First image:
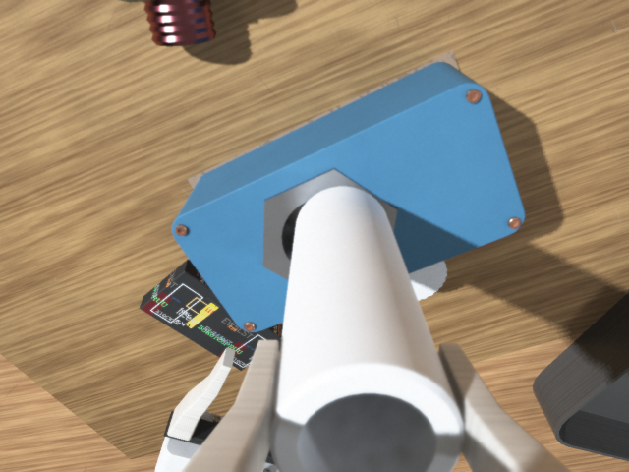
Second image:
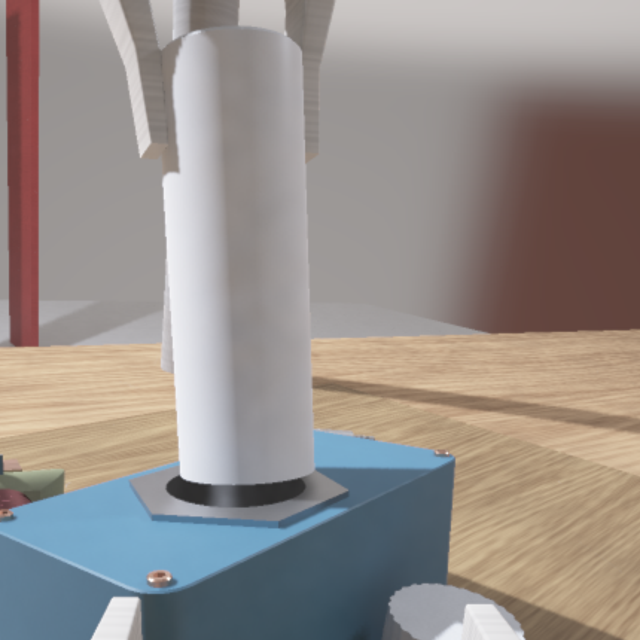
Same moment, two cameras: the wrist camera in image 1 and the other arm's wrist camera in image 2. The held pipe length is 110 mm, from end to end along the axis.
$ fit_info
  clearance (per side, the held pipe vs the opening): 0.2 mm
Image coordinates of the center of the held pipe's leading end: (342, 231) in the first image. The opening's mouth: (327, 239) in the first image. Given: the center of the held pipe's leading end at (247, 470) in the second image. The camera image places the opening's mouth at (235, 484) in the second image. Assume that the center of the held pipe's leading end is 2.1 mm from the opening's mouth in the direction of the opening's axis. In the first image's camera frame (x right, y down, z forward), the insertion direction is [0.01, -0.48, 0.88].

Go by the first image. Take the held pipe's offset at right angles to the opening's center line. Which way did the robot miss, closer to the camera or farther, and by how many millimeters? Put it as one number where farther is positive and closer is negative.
-4.5 mm

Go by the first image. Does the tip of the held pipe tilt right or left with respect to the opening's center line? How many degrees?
0 degrees

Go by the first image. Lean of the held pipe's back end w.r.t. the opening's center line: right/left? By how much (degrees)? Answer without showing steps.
0 degrees

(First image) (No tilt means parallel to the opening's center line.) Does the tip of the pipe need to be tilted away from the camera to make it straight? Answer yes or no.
no

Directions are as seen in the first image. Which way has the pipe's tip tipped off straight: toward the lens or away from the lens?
Away from the lens, by 6°.
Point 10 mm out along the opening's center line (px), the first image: (328, 251)
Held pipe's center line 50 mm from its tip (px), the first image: (349, 292)
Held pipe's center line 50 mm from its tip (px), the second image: (239, 292)
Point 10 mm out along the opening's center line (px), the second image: (235, 449)
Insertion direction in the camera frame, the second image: [0.01, 0.97, 0.24]
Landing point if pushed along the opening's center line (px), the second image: (247, 477)
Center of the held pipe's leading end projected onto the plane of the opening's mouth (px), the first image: (341, 228)

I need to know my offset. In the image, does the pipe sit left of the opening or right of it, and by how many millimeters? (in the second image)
Right of it, 3.4 mm

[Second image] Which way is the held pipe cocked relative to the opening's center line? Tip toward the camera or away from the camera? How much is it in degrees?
Toward, 5 degrees

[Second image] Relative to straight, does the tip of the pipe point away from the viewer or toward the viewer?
toward
